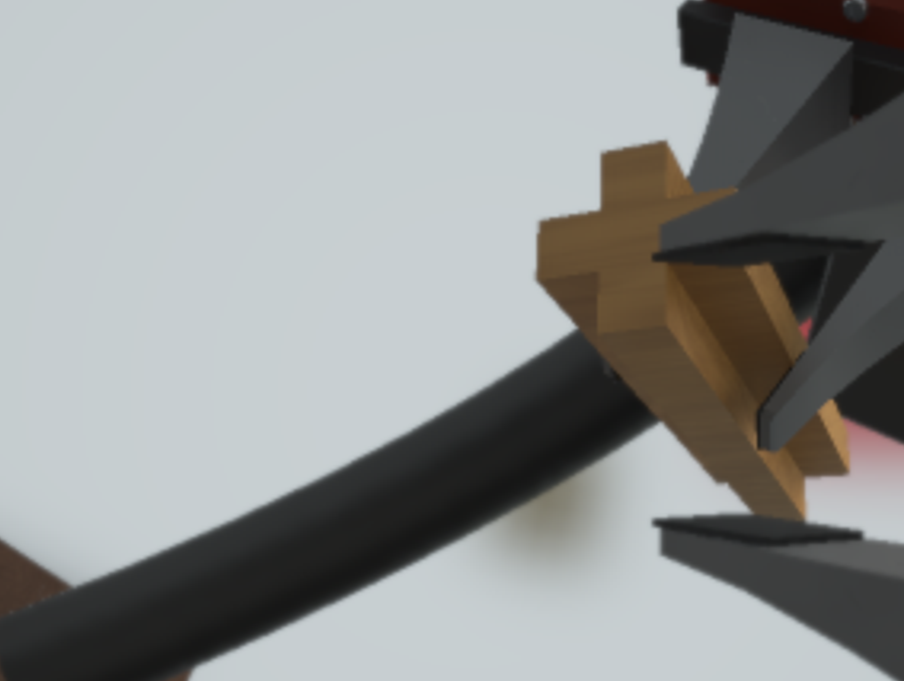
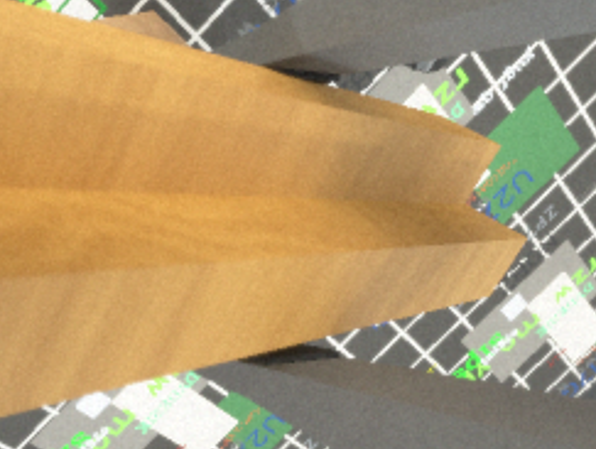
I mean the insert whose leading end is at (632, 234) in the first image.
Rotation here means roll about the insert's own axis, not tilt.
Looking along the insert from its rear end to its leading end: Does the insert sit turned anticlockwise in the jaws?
No
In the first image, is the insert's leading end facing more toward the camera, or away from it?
Toward
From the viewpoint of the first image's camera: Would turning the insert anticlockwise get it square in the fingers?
No
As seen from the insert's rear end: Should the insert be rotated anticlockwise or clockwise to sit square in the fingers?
Anticlockwise
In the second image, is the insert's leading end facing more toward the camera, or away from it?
Away
